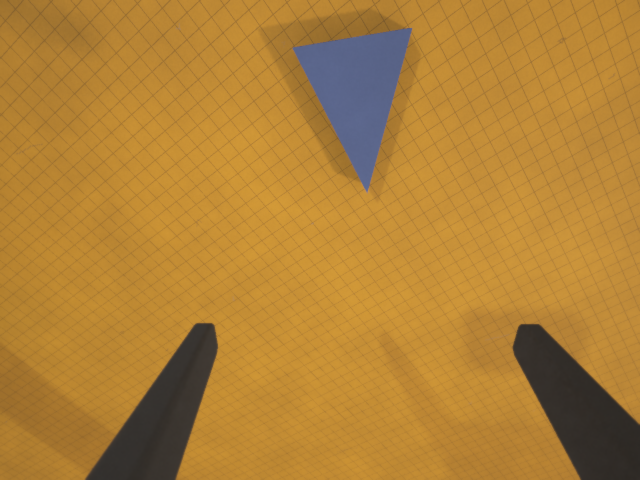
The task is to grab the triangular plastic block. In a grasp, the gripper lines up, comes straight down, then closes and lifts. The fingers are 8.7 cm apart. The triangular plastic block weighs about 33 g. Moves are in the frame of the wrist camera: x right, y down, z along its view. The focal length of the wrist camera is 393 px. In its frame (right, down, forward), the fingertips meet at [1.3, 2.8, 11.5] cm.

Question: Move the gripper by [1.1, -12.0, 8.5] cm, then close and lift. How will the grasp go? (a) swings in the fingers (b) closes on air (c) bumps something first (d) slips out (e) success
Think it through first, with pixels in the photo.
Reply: Open fingertips: [281, 61] and [452, 58]
Their height above the table: 0.8 cm
Way in: clear.
The fingers overlap it by 0.8 cm from their tips.
Width at the pads: 5.3 cm
Once gripped, the pads press on it about 20° from head-on.
Weight: about 33 g
Center of mass: [356, 94], 1.7 cm horizontally from the middle of where it's gripped
The pads can hold that.
Answer: e
